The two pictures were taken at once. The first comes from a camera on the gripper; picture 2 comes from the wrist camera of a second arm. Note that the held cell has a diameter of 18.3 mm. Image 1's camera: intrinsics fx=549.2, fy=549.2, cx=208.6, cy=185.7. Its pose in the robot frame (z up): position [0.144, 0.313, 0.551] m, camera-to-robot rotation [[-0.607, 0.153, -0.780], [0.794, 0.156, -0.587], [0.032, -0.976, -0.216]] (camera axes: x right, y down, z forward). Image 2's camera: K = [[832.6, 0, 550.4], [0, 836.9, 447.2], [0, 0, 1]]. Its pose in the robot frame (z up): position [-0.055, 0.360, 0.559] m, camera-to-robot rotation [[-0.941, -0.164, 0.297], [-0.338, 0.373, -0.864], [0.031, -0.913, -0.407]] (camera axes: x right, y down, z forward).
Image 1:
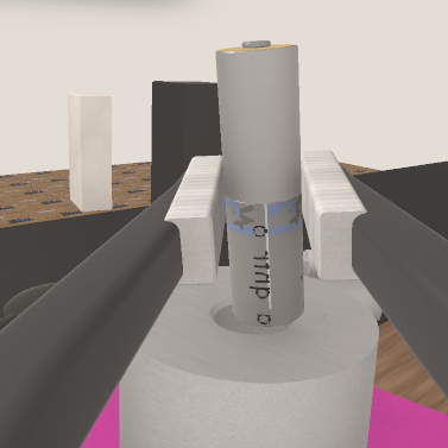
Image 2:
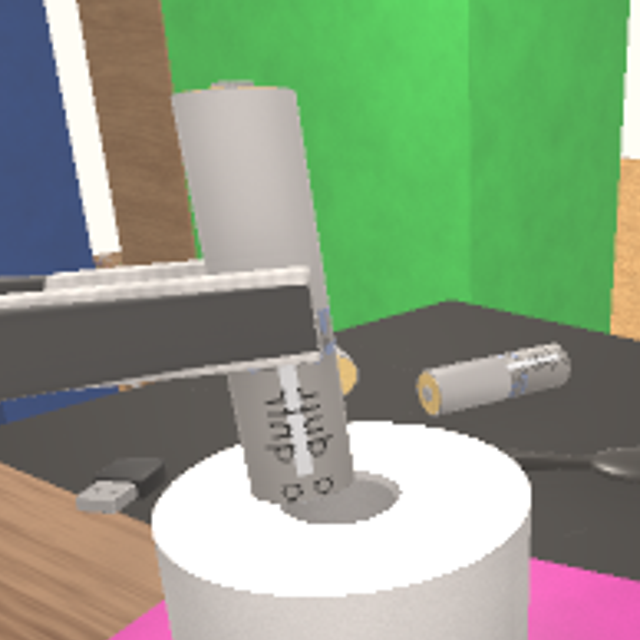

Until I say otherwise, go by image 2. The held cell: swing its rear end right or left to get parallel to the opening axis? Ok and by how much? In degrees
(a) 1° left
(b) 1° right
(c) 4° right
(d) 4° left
c

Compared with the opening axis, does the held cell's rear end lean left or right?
left

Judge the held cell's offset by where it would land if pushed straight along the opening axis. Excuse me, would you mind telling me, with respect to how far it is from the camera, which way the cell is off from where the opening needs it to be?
Too near the camera

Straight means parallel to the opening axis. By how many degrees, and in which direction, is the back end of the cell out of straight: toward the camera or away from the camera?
6°, away from the camera

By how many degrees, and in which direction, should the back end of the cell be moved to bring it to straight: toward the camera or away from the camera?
6°, toward the camera
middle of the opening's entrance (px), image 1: (251, 314)
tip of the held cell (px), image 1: (268, 308)
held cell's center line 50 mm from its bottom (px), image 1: (259, 114)
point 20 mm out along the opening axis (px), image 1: (255, 243)
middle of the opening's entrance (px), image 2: (340, 495)
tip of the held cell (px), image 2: (304, 484)
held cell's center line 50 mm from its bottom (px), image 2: (252, 194)
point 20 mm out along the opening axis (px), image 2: (332, 395)
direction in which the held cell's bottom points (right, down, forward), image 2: [0.07, 0.94, 0.33]
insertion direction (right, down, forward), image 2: [-0.03, 0.91, 0.41]
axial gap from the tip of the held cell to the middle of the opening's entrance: 4.8 mm
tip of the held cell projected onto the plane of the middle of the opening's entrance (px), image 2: (306, 508)
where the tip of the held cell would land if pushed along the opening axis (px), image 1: (267, 325)

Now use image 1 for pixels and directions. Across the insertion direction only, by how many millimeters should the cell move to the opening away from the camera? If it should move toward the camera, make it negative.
+6.0 mm

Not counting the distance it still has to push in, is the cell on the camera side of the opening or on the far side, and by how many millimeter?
On the camera side, 6.0 mm.
